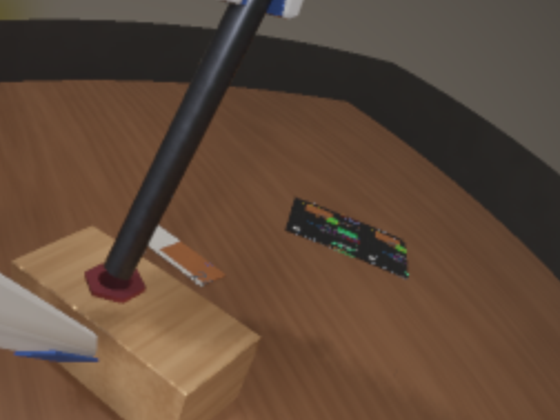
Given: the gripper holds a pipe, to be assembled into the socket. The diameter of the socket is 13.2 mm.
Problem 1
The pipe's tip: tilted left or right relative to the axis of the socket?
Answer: left
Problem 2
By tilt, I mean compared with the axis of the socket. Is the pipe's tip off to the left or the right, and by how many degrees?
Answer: The left, 17°
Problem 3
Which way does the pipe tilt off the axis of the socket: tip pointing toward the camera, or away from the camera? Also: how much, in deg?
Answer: toward, 9°
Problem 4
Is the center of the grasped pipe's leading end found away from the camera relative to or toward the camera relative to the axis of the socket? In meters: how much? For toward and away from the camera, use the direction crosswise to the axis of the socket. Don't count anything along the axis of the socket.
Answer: toward, 0.0005 m
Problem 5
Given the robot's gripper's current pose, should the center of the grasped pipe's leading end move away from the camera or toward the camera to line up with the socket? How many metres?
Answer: away, 0.0005 m
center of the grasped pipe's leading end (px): x=117, y=270
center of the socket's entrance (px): x=115, y=279
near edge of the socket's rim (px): x=113, y=289
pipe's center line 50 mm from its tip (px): x=174, y=155
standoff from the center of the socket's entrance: 0.0046 m
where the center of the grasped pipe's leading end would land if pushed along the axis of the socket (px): x=116, y=280
